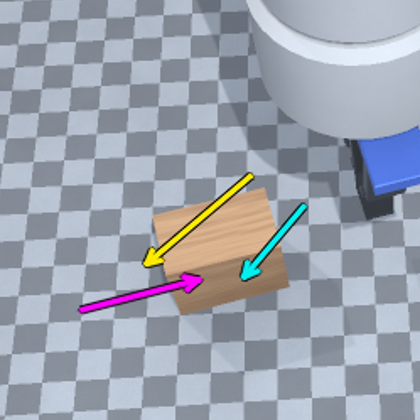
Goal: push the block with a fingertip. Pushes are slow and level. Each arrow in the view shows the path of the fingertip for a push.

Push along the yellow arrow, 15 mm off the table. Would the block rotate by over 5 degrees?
Yes.
